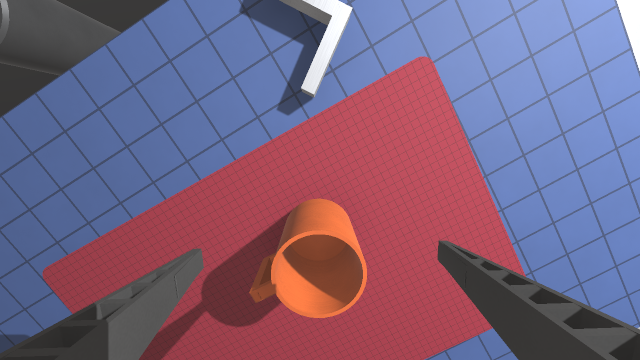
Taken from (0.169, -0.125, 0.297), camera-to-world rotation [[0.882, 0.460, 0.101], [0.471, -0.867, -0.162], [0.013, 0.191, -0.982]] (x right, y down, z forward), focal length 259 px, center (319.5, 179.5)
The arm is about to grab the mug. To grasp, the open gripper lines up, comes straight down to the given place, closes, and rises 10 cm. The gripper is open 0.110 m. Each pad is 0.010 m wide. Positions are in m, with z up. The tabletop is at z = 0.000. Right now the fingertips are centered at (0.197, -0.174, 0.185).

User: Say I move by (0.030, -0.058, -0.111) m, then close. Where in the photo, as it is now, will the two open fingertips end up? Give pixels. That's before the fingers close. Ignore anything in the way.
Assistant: (259, 264) and (376, 260)

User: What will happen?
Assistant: It's held firmly, and lifts cleanly.

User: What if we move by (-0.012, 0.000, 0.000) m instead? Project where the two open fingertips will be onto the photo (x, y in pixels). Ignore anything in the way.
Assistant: (179, 247) and (416, 239)

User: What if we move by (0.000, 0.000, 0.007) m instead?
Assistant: (196, 265) and (445, 257)

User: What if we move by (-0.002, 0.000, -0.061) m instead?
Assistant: (238, 214) and (395, 209)
